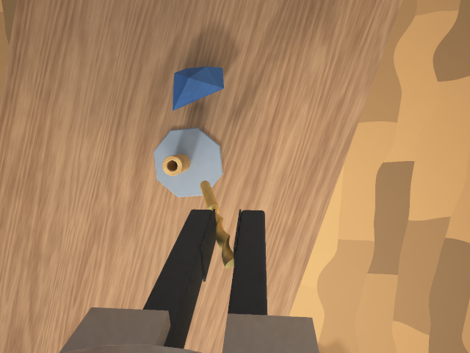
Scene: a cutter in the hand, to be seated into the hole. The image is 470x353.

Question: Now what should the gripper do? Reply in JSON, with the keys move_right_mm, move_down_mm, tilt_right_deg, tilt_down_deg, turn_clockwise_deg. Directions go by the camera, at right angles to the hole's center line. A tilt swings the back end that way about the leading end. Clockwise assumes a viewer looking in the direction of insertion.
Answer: {"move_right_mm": -22.7, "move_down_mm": -12.3, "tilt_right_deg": -17, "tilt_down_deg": -13, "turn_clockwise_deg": 0}
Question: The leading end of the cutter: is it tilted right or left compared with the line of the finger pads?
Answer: Left
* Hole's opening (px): (172, 165)
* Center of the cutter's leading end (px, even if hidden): (204, 184)
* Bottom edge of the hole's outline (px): (172, 171)
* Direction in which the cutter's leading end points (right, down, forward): [-0.23, -0.34, 0.91]
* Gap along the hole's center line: 2.8 mm
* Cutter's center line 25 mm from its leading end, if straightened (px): (197, 191)
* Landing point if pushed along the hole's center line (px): (205, 184)
